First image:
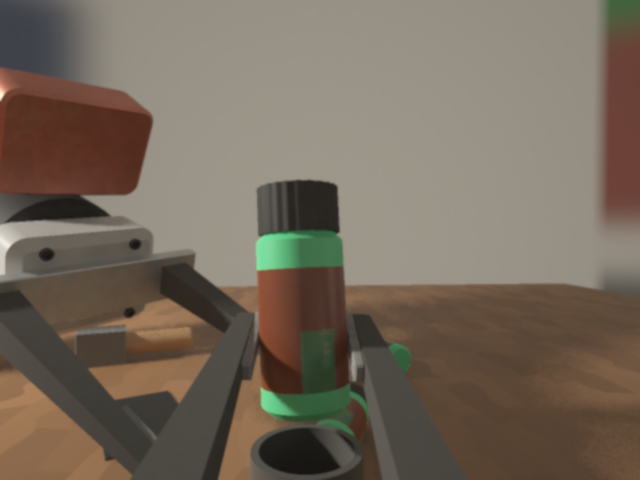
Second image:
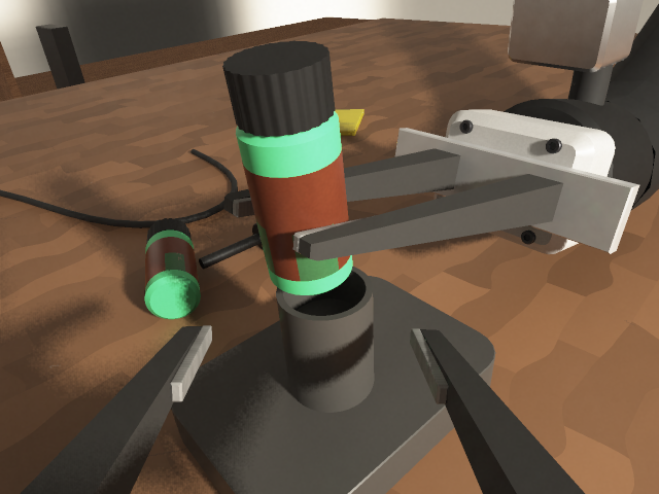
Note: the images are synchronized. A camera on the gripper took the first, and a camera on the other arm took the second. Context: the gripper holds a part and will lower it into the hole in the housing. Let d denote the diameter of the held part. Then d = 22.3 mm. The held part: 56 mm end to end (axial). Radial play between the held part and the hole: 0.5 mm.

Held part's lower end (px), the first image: [306, 409]
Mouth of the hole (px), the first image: [307, 448]
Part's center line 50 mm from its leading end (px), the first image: [298, 212]
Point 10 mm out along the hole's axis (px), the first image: [307, 407]
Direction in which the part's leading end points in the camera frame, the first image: [0.05, 1.00, -0.08]
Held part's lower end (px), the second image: [311, 271]
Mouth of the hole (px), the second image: [324, 288]
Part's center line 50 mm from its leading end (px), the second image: [281, 88]
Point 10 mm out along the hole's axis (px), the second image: [322, 259]
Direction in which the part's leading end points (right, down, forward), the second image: [0.10, 0.78, 0.61]
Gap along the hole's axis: 0.8 cm
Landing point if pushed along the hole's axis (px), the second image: [313, 295]
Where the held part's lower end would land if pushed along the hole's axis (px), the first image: [306, 441]
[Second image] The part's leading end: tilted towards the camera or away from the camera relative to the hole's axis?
Away
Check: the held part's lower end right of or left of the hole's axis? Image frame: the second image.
Left
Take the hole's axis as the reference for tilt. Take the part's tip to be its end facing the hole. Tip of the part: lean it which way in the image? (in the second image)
Left
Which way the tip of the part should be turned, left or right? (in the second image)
It should be turned to the left.
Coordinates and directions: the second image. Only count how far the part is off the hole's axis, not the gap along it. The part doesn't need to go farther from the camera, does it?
Yes, it does.
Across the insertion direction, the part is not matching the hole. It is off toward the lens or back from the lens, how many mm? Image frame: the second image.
Toward the lens, 2 mm.
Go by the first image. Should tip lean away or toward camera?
away
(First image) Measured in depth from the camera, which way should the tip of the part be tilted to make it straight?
Away from the camera
